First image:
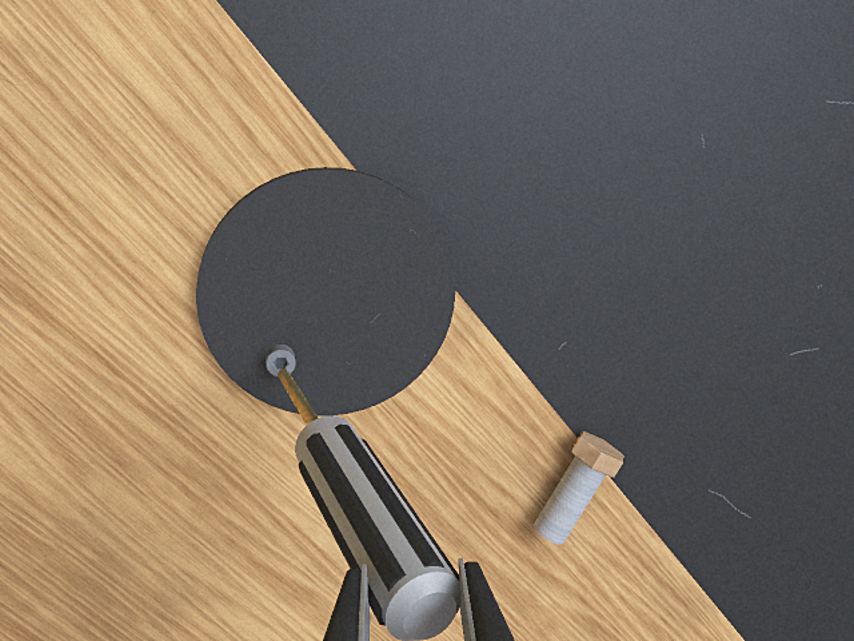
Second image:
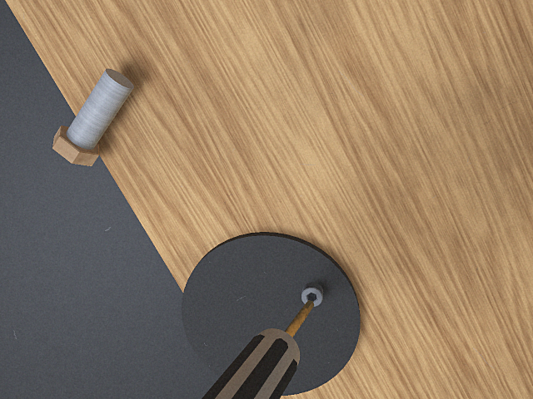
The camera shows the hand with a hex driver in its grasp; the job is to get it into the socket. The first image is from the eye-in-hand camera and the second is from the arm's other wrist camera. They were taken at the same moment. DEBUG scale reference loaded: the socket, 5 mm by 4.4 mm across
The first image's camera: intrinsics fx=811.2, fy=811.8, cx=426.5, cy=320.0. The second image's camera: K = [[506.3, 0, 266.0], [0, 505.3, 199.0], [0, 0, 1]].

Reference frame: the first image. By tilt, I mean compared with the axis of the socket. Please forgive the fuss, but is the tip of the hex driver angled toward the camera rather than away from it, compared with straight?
Yes

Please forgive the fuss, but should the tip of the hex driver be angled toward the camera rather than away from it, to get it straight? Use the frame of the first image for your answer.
No

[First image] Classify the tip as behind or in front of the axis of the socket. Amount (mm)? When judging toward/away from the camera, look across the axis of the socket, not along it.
0.6 mm behind

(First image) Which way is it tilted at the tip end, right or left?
left

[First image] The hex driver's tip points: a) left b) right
a

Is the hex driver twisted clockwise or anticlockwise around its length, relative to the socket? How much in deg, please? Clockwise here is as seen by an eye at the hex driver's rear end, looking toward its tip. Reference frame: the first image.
Unclear from this view: somewhere between 13° clockwise and 17° anticlockwise. I'd look again from closer, or from another side.
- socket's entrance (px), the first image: (280, 364)
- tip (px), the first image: (283, 373)
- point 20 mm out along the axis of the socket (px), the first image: (283, 387)
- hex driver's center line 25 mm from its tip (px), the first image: (303, 406)
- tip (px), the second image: (310, 303)
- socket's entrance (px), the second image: (312, 297)
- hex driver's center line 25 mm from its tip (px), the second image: (294, 325)
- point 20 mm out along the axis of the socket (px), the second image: (309, 319)
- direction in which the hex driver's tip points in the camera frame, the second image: [0.34, -0.18, 0.92]
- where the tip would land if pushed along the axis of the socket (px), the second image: (311, 296)
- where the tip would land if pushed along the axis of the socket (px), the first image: (282, 365)
